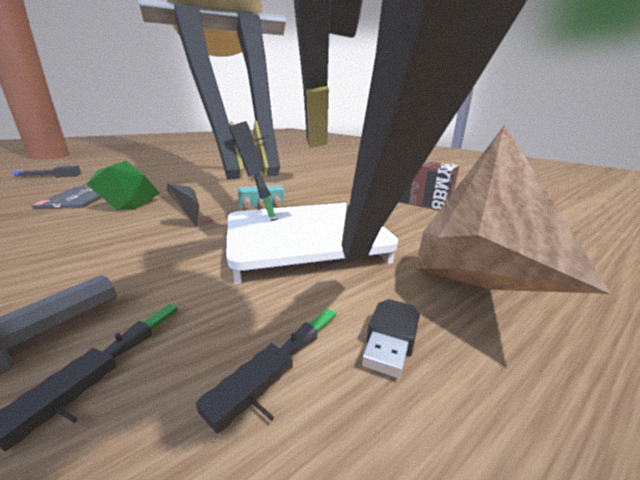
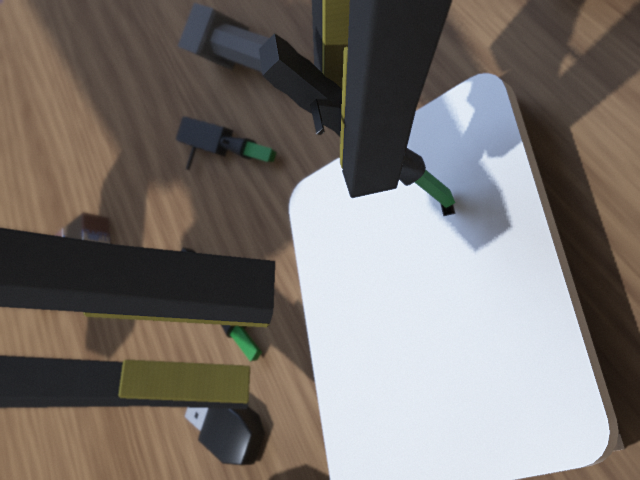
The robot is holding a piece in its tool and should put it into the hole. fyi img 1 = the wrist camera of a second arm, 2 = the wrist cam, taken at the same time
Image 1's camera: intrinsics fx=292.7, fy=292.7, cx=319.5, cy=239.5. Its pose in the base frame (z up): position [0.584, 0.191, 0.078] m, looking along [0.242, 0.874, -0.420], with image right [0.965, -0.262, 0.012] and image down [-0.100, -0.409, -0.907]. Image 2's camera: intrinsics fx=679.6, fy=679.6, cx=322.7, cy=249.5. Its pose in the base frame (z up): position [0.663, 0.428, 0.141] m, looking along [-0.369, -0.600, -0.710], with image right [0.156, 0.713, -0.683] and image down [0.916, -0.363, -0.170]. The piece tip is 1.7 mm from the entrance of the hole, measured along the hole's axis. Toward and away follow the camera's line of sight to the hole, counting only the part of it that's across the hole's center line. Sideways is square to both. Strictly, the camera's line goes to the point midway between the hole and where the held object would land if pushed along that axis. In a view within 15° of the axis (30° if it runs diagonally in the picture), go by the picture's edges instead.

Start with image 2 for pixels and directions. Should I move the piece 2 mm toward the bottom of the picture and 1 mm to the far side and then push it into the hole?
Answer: No. Swing the piece's rear end 13 deg toward the bottom of the picture and 10 deg to the near side, pivoting on its leading end. Turn it 14 deg clockwise, as seen from its rear end. Then make that move, and push it straight in.
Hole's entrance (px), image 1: (274, 219)
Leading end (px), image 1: (272, 216)
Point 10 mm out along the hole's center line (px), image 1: (273, 204)
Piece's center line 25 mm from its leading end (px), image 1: (258, 177)
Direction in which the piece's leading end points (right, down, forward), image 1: [0.26, 0.85, 0.46]
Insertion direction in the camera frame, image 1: [-0.01, 0.91, 0.42]
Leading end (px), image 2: (448, 199)
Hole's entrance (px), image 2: (447, 206)
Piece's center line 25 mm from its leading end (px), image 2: (377, 142)
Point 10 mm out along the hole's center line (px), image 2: (421, 196)
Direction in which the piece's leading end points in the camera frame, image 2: [0.69, 0.43, 0.59]
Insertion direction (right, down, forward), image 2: [0.68, 0.17, 0.71]
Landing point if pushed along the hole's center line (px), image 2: (452, 201)
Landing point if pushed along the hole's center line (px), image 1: (273, 218)

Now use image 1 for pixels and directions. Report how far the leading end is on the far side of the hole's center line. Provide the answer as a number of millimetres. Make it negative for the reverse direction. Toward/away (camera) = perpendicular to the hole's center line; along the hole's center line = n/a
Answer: +2

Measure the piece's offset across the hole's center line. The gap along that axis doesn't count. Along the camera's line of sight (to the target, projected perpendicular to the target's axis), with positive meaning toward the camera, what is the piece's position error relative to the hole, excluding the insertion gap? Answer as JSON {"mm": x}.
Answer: {"mm": -2}
